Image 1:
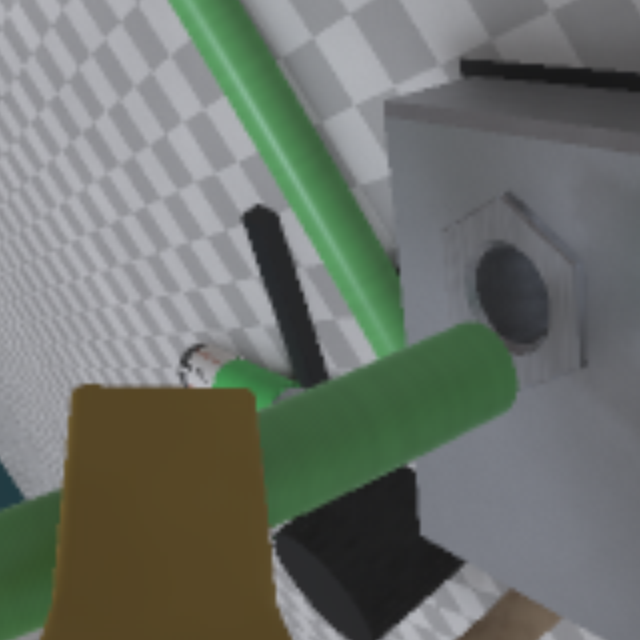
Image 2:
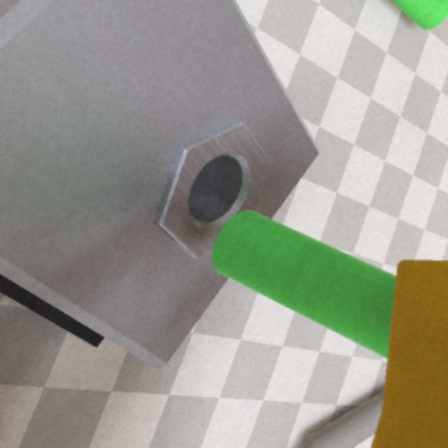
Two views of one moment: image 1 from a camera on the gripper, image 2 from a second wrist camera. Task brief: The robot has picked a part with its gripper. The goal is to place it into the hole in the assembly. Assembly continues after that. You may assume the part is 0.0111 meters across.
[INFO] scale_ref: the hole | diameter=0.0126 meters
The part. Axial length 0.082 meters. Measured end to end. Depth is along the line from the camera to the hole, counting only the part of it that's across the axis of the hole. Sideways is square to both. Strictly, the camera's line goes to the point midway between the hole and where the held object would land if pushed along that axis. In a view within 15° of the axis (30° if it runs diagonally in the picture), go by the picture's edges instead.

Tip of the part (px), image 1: (481, 368)
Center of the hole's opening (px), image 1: (506, 298)
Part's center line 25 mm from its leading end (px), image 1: (297, 454)
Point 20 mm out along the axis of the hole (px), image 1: (379, 353)
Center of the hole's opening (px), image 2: (220, 191)
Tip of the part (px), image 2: (238, 242)
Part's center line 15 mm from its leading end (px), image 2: (311, 277)
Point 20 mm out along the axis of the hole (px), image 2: (309, 230)
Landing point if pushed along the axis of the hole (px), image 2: (186, 217)
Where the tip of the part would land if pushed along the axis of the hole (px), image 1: (552, 333)
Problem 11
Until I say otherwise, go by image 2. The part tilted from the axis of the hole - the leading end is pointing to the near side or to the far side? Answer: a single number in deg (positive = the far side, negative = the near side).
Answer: 0.0
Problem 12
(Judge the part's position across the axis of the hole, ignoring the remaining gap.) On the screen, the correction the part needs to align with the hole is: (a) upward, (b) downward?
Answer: (a) upward
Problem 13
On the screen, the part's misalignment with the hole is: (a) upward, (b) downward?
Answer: (b) downward
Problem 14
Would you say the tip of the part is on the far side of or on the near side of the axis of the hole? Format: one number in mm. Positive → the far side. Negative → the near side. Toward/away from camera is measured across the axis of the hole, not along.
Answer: -4.5
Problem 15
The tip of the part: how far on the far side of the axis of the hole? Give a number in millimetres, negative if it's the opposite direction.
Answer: -4.5
